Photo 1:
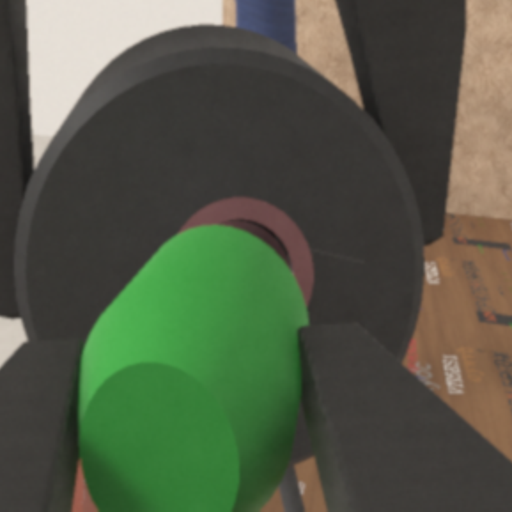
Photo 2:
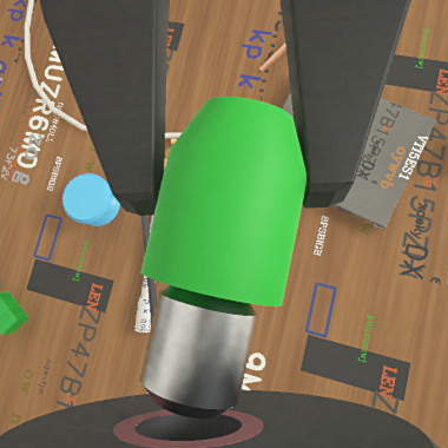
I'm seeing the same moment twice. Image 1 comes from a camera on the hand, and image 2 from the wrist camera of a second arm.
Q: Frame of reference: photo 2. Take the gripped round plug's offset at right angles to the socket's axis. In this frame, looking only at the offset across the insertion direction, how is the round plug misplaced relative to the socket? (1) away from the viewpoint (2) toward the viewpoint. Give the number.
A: 2
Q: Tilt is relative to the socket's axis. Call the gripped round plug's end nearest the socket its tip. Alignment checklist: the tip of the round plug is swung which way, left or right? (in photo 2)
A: left
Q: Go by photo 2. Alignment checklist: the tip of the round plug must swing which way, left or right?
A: right
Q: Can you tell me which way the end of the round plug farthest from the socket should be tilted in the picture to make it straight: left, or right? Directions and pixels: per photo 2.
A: Left
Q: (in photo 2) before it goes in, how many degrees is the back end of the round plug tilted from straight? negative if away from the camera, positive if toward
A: +8°
